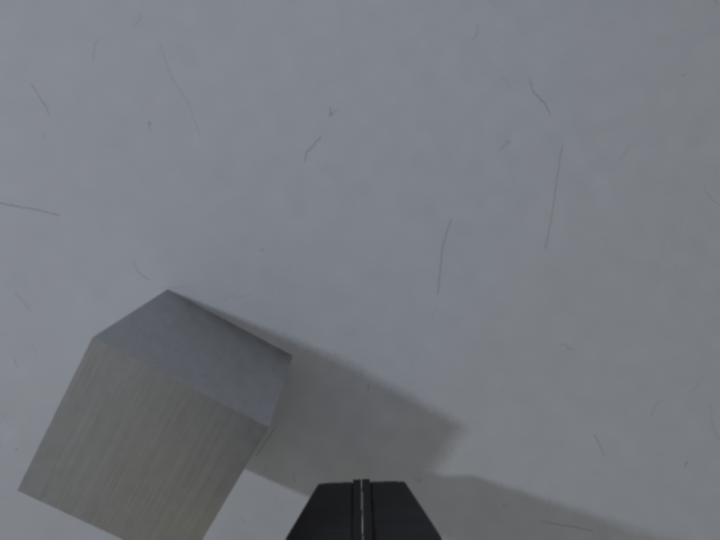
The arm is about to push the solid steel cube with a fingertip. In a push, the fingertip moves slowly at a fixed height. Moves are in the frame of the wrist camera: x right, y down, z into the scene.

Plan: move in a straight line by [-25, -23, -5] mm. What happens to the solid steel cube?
It slides, and turns counterclockwise by about 15° (seen from above).
